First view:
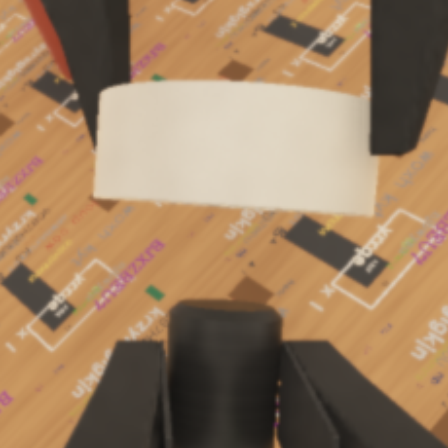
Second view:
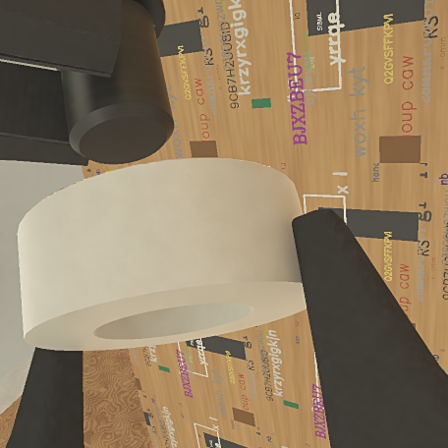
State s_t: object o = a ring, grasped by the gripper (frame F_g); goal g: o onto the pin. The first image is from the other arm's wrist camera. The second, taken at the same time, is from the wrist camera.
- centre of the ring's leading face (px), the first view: (230, 207)
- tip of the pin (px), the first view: (226, 304)
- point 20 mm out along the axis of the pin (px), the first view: (232, 205)
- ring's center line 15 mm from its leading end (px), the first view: (236, 133)
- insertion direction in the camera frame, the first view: [-0.06, 1.00, 0.08]
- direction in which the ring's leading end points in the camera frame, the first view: [-0.07, 0.99, 0.09]
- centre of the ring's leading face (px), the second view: (157, 224)
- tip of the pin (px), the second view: (123, 142)
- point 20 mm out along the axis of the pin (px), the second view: (137, 227)
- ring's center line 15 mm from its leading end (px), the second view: (168, 295)
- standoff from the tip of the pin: 19.6 mm
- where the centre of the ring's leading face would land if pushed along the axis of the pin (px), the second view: (142, 142)
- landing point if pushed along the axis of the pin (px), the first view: (224, 301)
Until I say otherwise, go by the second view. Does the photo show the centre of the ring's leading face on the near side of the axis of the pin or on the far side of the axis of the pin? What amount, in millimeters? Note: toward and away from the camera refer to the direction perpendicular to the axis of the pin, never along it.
1.5 mm to the far side
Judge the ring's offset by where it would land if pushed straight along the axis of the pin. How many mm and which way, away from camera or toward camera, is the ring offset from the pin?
1.5 mm away from the camera.
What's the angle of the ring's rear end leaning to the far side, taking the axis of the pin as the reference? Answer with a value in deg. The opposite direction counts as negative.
+1
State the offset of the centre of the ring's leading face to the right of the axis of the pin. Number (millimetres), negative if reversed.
+4.1
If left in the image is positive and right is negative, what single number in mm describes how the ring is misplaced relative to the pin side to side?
-4.1 mm
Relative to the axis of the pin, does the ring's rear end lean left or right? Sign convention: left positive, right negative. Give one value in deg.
+1
